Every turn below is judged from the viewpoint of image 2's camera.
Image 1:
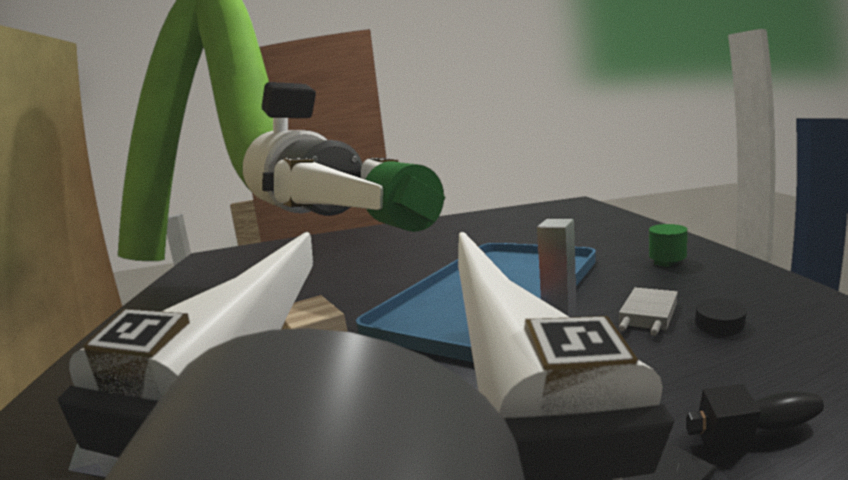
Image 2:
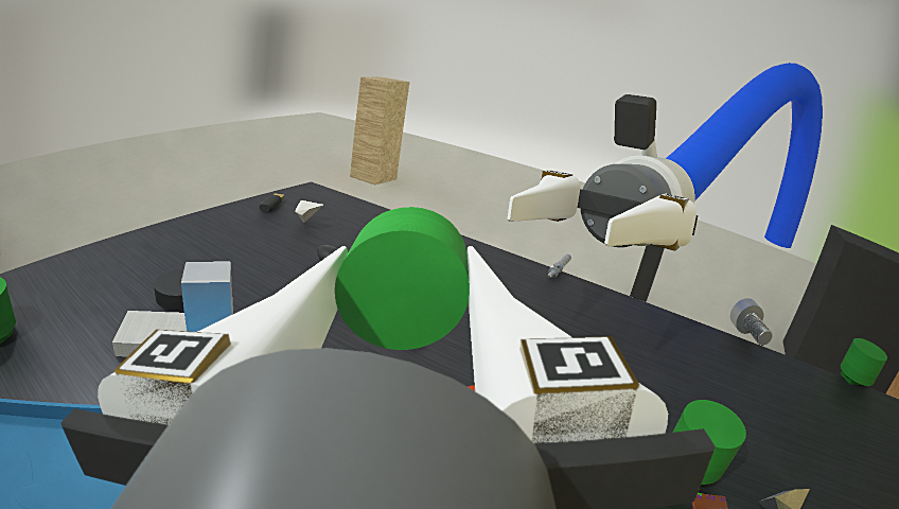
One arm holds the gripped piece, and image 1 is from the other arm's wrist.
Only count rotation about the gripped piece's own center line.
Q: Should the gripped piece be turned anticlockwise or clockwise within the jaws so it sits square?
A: Clockwise
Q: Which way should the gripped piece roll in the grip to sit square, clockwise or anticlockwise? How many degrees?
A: 26° clockwise
